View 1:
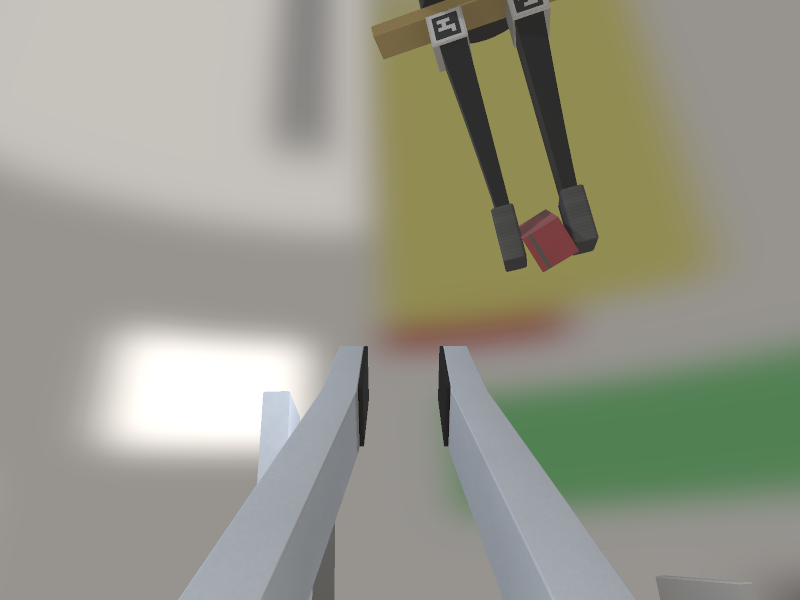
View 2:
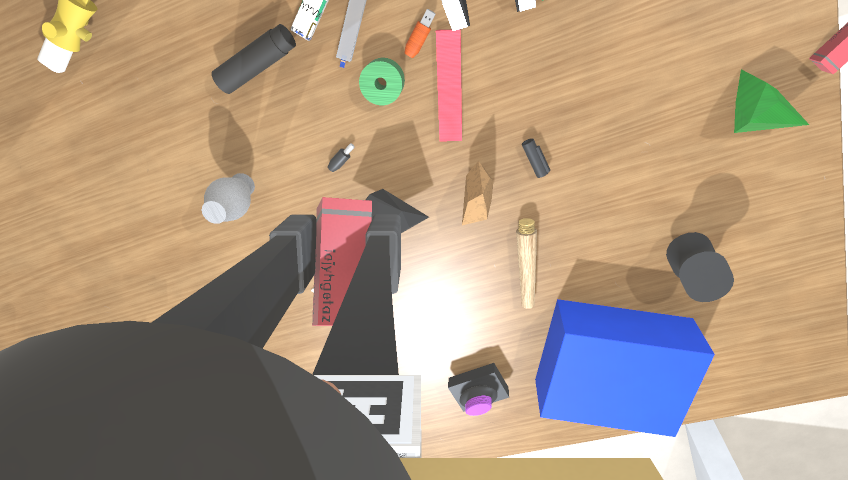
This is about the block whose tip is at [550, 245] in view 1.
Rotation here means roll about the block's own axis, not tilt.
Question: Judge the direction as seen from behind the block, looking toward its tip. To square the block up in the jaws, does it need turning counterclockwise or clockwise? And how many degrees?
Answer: counterclockwise, 18 degrees
